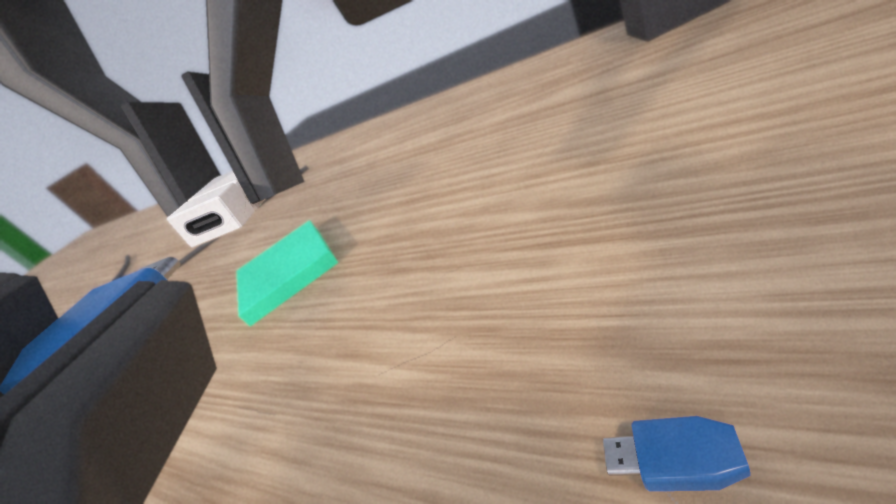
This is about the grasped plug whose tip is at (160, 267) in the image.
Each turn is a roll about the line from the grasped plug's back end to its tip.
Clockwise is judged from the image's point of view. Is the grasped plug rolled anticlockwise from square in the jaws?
yes
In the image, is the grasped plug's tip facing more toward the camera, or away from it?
away
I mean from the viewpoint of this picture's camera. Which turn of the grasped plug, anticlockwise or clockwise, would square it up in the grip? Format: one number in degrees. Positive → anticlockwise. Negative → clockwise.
-25
